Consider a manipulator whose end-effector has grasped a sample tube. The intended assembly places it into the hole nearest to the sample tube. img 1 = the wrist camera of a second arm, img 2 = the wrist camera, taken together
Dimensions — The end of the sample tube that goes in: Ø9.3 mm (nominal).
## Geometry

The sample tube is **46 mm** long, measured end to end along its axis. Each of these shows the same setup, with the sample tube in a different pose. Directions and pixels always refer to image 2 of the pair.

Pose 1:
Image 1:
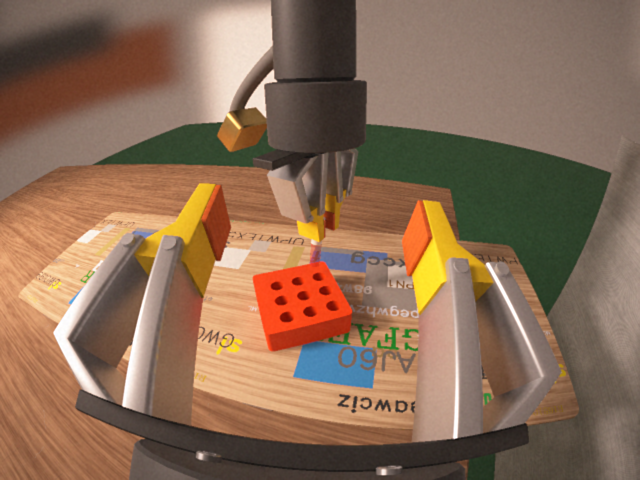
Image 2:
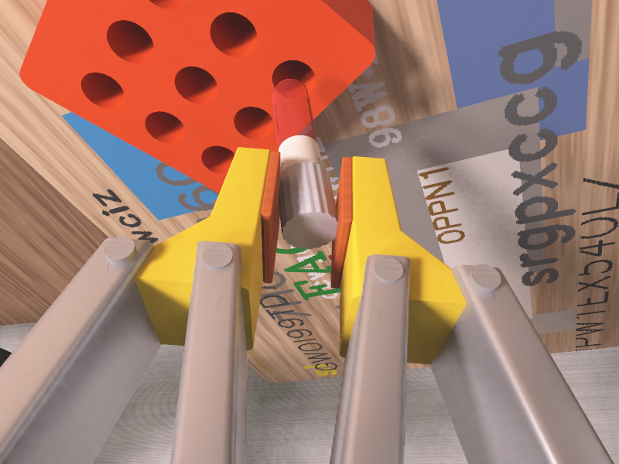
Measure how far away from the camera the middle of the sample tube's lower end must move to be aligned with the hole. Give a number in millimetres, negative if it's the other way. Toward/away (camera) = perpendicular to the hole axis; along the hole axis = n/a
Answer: 4.2
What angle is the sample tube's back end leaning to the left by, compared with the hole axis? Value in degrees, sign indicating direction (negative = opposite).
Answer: -10
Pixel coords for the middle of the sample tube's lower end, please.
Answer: [289, 92]
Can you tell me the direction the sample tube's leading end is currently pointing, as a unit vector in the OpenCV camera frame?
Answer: [-0.12, -0.77, 0.63]
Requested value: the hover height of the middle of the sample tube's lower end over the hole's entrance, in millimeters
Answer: 12.5

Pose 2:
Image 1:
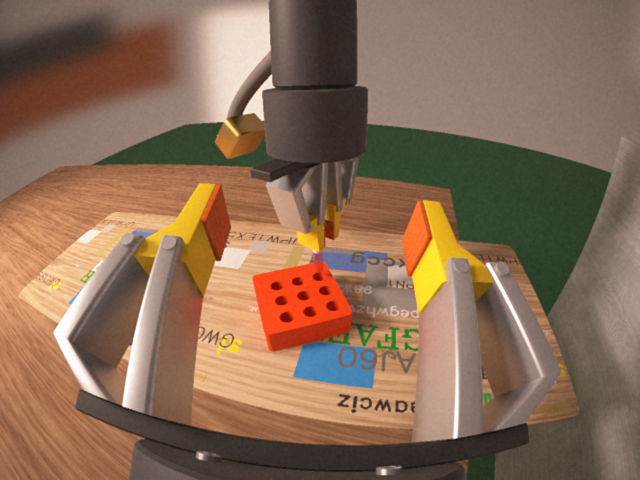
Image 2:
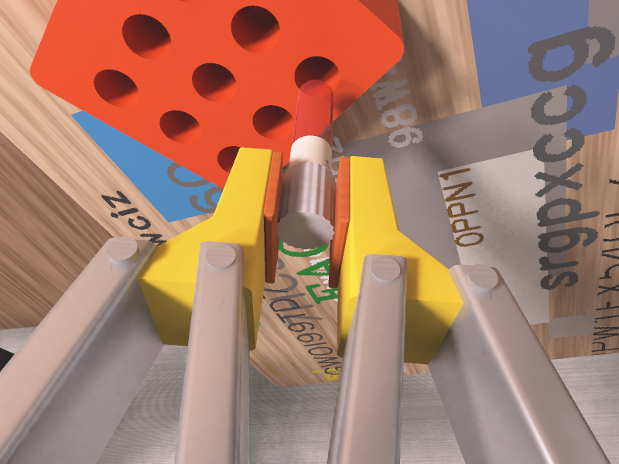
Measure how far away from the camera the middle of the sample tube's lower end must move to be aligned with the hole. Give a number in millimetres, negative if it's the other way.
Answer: 0.0
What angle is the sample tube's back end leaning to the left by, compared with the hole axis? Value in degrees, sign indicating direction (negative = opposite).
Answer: 0
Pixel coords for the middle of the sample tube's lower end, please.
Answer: [315, 94]
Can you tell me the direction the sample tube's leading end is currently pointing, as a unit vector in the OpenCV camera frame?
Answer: [0.05, -0.77, 0.64]
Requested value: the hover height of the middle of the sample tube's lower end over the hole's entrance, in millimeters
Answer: 7.6
